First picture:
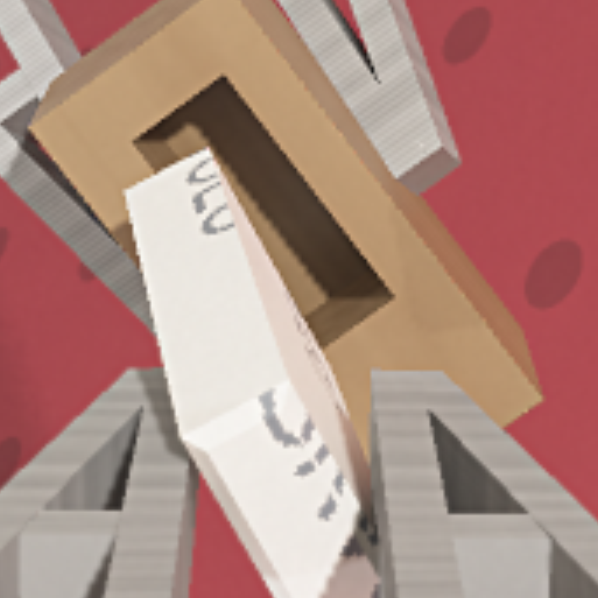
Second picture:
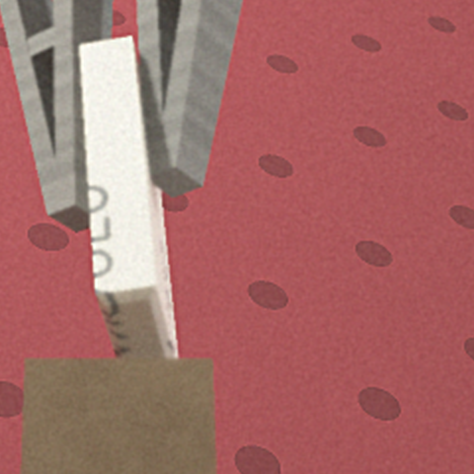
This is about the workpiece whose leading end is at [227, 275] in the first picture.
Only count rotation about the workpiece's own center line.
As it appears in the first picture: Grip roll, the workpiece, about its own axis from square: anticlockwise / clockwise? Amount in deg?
anticlockwise, 27°

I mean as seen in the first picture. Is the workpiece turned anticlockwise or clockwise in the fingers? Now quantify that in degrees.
anticlockwise, 27°

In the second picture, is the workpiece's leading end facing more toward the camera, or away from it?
toward
